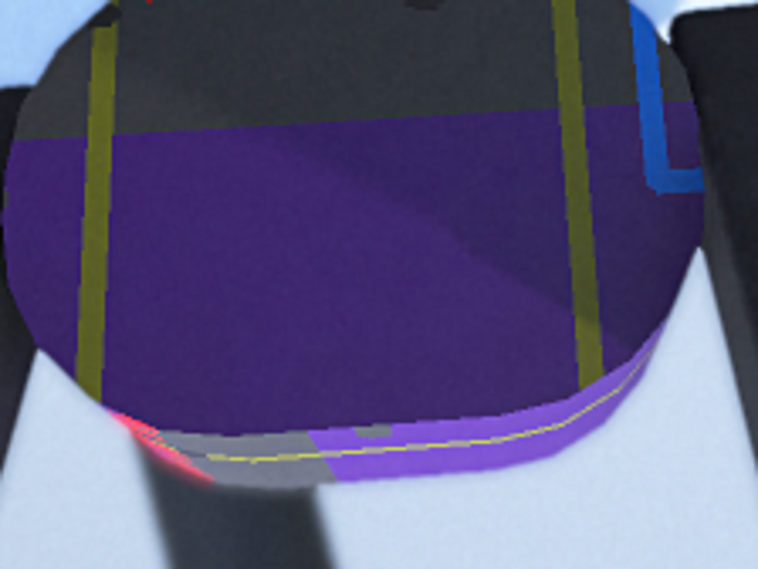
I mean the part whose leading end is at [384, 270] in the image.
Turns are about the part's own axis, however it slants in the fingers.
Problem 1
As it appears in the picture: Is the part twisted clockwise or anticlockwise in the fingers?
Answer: Clockwise
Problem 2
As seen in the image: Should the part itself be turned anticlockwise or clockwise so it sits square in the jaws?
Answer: Anticlockwise
